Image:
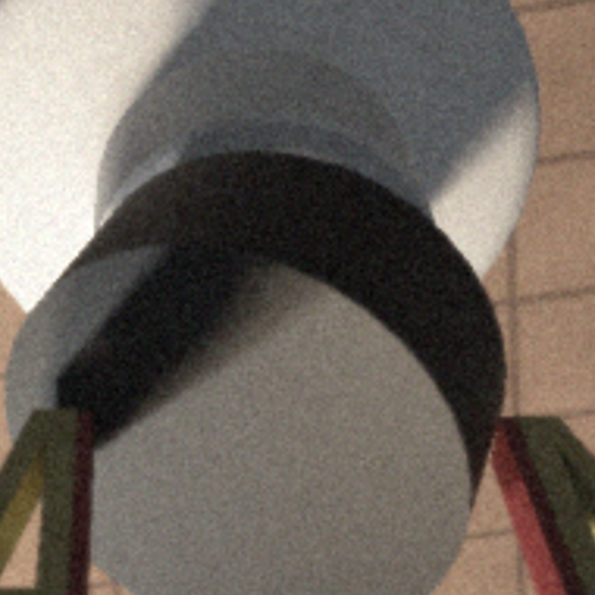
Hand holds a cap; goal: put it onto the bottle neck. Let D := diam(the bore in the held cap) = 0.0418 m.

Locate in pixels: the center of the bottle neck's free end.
(265, 275)

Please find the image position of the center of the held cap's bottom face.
(284, 349)

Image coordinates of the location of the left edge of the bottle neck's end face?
(102, 302)

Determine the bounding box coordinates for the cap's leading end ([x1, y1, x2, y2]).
[84, 150, 507, 521]

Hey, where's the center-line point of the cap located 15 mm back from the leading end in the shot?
(239, 432)

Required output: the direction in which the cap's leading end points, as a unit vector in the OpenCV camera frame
[0.37, -0.51, 0.78]

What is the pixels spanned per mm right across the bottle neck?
8.7

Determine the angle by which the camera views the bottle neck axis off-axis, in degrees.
32°

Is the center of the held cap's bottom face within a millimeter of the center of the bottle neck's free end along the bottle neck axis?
no

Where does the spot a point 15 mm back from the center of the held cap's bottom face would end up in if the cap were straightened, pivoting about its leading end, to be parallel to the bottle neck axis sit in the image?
(298, 437)

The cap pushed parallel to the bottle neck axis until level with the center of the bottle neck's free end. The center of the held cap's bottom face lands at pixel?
(270, 271)

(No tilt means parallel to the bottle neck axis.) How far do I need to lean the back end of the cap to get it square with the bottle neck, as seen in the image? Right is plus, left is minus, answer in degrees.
22°

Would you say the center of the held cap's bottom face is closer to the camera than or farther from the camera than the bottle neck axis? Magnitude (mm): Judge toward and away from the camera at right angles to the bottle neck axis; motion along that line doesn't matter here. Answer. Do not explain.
closer, 0.4 mm
